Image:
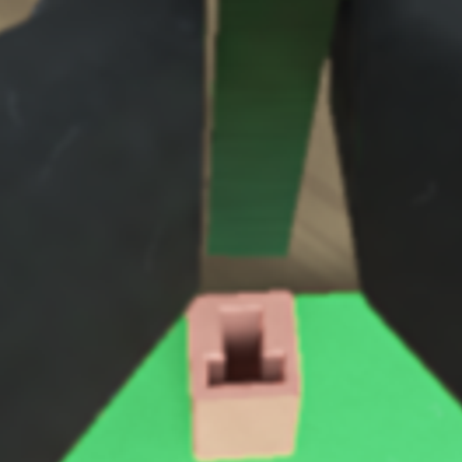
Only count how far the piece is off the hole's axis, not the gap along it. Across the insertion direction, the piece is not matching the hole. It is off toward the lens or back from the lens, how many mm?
Back from the lens, 1.2 mm.
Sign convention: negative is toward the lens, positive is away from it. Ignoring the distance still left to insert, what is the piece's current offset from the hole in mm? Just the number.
1.2
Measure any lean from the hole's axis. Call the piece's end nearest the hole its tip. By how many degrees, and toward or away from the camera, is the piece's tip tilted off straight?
8 degrees, away from the camera.
